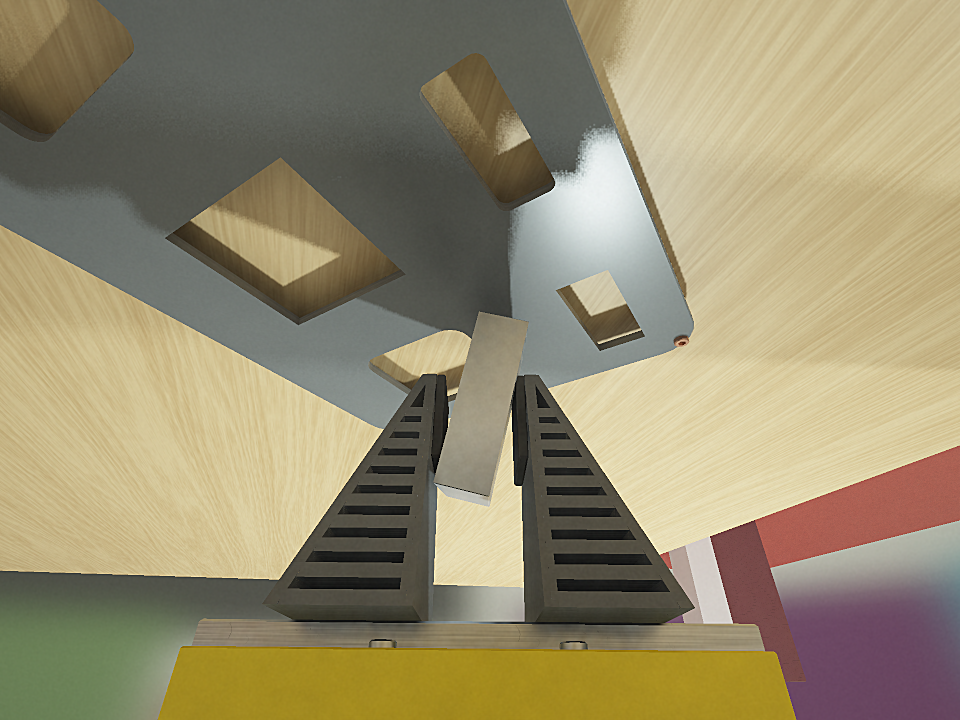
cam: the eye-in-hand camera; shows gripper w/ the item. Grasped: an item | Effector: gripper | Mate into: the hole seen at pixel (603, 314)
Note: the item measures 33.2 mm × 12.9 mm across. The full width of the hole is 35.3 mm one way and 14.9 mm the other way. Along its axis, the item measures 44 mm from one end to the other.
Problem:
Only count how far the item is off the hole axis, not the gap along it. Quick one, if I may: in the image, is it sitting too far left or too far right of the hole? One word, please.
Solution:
left

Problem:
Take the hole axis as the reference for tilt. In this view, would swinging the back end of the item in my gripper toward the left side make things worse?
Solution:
Yes

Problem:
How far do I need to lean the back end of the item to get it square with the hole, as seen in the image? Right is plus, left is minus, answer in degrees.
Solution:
16.9°

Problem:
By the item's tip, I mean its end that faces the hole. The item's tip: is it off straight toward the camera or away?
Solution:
Toward, by 10.1°.

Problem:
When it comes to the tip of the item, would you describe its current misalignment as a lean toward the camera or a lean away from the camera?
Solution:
Toward

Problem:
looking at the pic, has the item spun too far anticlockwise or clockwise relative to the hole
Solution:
clockwise

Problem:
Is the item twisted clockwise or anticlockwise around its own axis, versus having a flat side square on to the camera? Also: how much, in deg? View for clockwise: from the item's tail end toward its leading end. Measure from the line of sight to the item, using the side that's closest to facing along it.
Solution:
anticlockwise, 4.0°

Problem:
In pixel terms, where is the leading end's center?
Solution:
(502, 341)

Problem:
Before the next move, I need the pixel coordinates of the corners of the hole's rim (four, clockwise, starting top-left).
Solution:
(555, 290), (607, 269), (645, 336), (599, 351)

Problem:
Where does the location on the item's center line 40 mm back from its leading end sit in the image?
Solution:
(468, 481)

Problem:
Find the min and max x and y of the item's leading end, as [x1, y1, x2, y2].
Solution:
[479, 310, 529, 365]

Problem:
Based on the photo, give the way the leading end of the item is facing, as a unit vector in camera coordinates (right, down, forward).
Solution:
[0.23, -0.91, 0.33]

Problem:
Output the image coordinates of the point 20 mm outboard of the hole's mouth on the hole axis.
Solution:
(614, 372)

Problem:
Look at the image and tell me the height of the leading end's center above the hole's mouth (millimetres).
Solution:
9 mm

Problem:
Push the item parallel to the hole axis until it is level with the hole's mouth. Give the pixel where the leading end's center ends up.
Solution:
(501, 316)
